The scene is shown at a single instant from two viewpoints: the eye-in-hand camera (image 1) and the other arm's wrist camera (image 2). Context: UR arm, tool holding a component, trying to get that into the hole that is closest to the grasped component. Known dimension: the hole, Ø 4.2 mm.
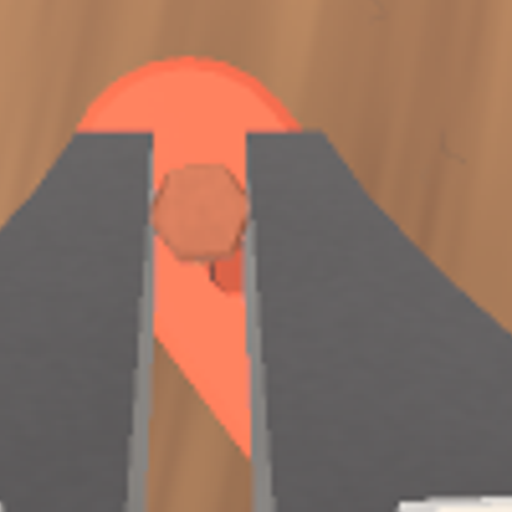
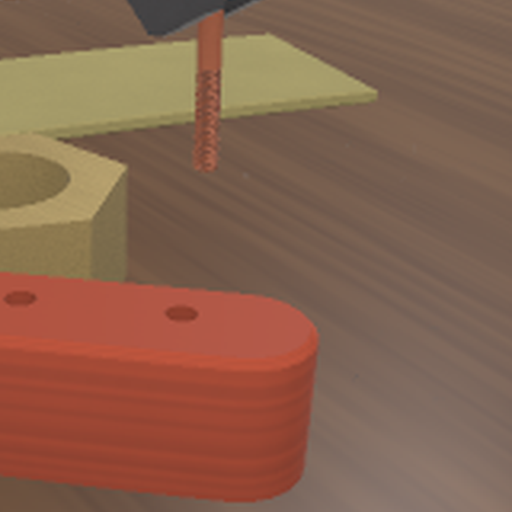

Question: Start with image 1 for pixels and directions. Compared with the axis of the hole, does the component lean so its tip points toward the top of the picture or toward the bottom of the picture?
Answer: down

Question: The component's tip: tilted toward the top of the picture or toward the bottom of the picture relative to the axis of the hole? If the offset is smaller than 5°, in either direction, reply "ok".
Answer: ok

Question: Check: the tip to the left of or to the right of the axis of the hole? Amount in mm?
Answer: left, 2 mm

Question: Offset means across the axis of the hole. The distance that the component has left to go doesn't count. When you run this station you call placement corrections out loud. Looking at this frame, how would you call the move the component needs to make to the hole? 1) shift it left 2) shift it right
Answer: 2

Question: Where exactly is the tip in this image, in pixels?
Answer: (199, 243)

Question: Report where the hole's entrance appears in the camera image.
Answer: (235, 267)

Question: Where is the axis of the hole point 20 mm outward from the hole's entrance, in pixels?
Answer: (230, 260)

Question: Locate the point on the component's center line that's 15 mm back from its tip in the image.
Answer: (200, 224)

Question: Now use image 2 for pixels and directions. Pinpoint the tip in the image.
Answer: (205, 167)

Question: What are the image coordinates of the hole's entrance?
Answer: (181, 313)

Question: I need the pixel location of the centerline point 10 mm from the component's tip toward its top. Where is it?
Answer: (208, 87)

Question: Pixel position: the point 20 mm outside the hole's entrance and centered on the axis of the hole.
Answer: (187, 163)

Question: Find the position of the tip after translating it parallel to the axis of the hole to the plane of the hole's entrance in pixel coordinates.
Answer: (199, 311)

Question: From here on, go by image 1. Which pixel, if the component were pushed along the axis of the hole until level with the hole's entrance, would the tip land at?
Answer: (209, 253)

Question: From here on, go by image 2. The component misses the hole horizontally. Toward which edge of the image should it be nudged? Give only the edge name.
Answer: left

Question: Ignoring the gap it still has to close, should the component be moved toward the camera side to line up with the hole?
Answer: Yes

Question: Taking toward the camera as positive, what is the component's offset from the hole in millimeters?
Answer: -1 mm
